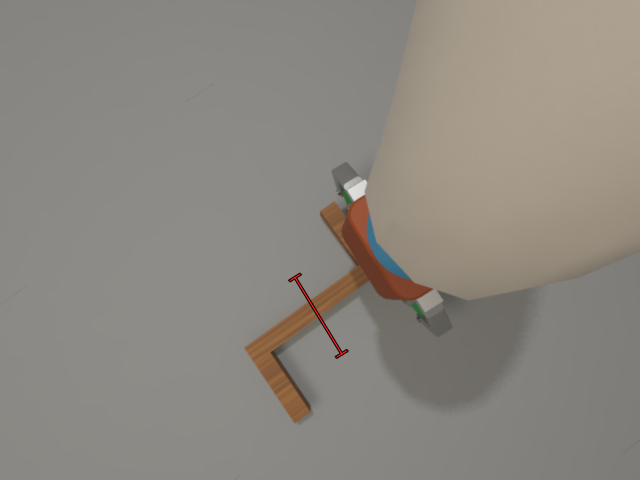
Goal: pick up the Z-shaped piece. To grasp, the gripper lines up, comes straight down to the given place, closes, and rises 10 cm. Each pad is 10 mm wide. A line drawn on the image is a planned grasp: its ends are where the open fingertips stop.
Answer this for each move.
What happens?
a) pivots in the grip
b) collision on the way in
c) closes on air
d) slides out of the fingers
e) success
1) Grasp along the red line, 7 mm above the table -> e
